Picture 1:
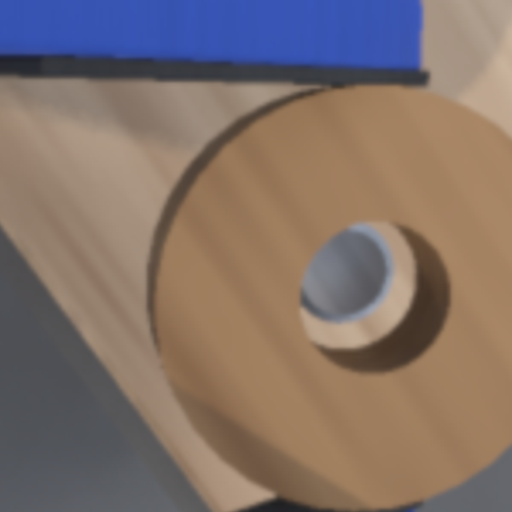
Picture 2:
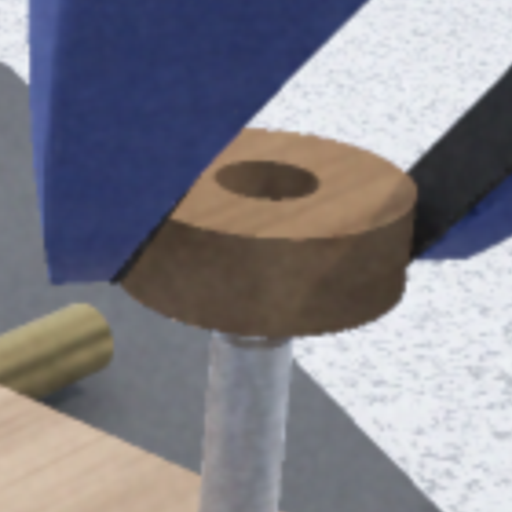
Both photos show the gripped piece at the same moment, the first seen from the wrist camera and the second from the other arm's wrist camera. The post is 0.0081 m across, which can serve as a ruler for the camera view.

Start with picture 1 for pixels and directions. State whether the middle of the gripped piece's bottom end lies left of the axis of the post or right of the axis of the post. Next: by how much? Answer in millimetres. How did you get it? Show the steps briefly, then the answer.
Leading end at (347, 279), post at (344, 272)
Gap along the axis ≈ 5.7 mm
Pushed straight on, it lands at (333, 270)
Its miss has a component of 11.0 px left
Scale that way ≈ 12.94 px/mm
Offset = 11.0 / 12.94 = 0.9 mm
Answer: left, 0.9 mm
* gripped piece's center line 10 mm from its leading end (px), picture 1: (376, 297)
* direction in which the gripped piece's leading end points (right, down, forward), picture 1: [-0.35, -0.01, 0.94]
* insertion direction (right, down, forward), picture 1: [-0.34, -0.01, 0.94]
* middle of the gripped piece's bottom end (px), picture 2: (258, 276)
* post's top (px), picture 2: (253, 325)
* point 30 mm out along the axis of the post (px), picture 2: (278, 33)
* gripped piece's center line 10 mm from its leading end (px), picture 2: (267, 180)
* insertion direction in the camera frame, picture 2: [-0.04, 0.90, 0.43]
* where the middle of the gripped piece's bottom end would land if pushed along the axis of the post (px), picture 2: (254, 328)
